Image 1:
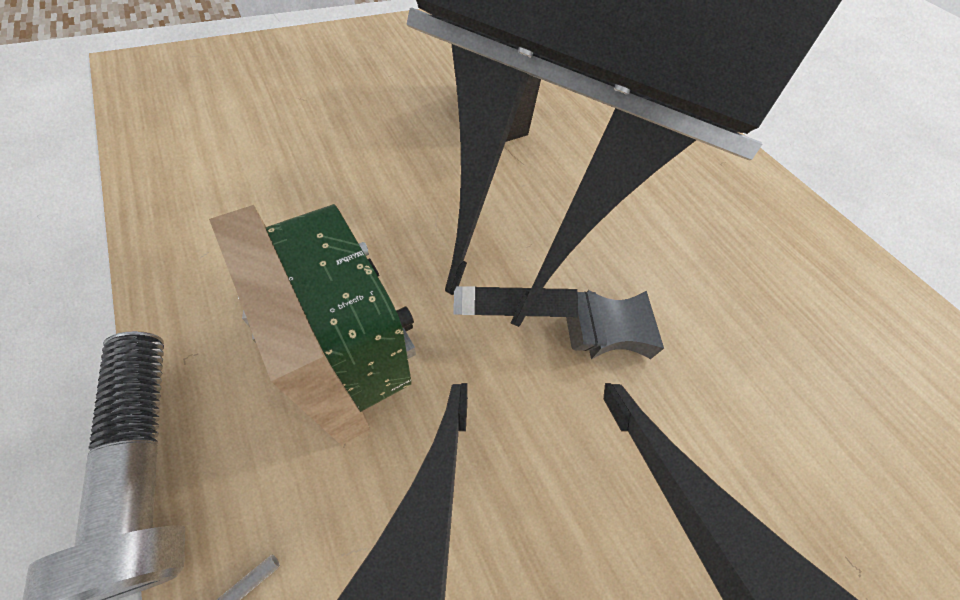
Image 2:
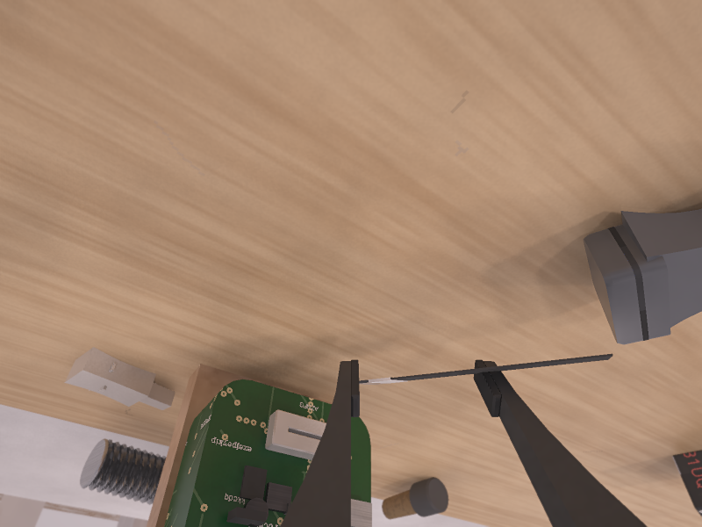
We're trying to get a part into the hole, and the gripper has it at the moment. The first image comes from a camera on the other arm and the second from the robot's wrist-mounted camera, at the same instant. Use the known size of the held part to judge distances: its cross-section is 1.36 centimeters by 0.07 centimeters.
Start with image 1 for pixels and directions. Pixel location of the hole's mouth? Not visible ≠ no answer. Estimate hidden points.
(394, 324)

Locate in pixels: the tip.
(453, 300)

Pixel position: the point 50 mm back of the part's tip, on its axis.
(558, 302)

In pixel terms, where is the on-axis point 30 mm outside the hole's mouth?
(452, 296)

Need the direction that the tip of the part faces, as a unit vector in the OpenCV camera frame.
[-1.00, -0.02, 0.00]

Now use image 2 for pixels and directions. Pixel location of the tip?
(364, 383)

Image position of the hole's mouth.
(309, 434)

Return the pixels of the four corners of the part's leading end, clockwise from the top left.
(354, 381), (373, 382), (374, 384), (354, 384)

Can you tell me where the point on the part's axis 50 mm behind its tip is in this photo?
(564, 361)

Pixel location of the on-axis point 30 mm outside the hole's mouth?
(363, 398)

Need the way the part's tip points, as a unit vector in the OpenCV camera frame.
[-0.90, 0.20, 0.38]

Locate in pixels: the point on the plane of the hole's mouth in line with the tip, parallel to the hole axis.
(310, 421)

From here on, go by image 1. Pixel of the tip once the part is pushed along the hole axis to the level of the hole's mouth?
(394, 328)

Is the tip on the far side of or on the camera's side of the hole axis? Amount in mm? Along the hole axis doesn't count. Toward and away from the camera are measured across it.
far side, 3.7 mm

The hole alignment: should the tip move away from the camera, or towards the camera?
towards

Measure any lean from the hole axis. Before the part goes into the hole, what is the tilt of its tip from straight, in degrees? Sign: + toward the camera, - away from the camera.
-21°

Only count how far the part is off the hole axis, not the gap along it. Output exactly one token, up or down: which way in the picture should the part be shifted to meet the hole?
up

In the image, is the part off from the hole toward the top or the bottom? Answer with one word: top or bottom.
bottom

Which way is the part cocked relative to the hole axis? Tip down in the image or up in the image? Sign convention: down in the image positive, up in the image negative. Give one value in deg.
-27

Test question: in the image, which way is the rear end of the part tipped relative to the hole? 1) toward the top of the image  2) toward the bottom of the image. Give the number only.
2

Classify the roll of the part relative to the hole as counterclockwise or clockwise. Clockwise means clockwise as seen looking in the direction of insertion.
counterclockwise

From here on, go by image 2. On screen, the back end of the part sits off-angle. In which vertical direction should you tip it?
Up

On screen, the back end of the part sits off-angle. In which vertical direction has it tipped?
Down
